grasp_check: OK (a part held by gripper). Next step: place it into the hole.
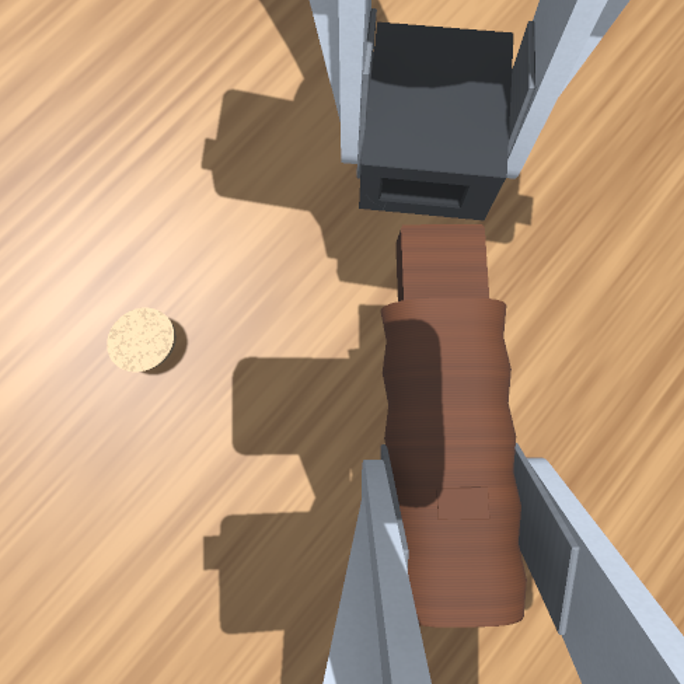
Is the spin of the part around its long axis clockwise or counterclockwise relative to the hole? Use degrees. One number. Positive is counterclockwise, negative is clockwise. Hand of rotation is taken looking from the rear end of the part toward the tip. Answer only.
-2.3
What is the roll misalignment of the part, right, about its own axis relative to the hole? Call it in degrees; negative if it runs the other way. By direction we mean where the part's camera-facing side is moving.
2.3
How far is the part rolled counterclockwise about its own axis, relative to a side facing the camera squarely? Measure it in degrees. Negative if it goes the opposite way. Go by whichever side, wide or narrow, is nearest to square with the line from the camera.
-11.6
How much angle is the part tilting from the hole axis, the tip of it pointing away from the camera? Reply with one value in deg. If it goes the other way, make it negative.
-3.8
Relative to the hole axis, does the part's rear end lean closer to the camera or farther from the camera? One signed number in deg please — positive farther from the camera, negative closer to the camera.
3.8
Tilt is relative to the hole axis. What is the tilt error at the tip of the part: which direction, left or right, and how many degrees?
Left, 7.0°
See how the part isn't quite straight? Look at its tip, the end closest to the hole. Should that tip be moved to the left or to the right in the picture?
Right
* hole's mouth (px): (422, 193)
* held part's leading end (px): (438, 231)
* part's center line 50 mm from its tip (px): (450, 459)
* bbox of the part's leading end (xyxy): [397, 224, 482, 239]
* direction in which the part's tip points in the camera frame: [-0.01, -0.98, 0.20]
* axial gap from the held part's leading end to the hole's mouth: 9.2 mm
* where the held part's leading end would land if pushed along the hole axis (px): (441, 194)
